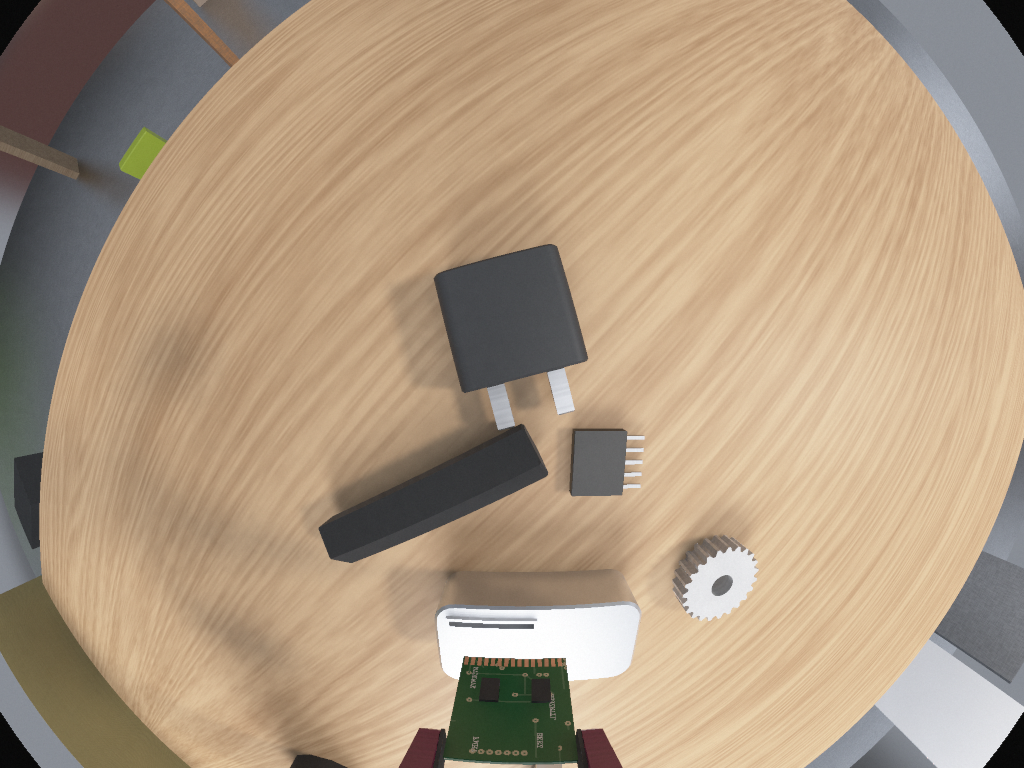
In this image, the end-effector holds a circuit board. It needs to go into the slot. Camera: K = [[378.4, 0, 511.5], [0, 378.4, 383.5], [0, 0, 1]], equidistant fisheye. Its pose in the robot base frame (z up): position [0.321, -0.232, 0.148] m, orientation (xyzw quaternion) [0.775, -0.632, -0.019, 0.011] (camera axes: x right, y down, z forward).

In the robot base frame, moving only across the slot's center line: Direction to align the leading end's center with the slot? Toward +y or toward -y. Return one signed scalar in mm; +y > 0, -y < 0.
7.2

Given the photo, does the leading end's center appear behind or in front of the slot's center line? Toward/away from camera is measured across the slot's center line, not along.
in front

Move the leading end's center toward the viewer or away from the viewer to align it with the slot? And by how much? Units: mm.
9.0 mm away

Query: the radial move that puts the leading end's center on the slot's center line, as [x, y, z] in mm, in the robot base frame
[-10.1, 7.2, 0.0]

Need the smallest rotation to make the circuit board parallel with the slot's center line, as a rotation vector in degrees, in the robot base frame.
[0, 2, 0]

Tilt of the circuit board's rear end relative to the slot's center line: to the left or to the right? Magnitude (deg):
1° left

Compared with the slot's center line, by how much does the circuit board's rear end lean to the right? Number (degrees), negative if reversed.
-1

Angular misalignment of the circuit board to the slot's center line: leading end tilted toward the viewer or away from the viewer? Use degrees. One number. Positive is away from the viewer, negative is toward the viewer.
-2

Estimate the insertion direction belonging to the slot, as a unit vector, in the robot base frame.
[0.00, 0.00, -1.00]

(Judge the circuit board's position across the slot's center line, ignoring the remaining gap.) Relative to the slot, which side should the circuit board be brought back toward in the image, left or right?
Left

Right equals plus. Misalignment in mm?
8.6 mm

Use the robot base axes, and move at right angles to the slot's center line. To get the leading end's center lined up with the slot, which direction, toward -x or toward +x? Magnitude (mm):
10.1 mm -x

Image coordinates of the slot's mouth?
(491, 626)

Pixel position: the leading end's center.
(514, 659)

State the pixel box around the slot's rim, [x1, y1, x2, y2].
[448, 621, 533, 628]

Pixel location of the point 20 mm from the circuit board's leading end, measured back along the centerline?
(512, 707)

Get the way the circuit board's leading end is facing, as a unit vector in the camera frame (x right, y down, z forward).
[0.03, -0.08, 1.00]
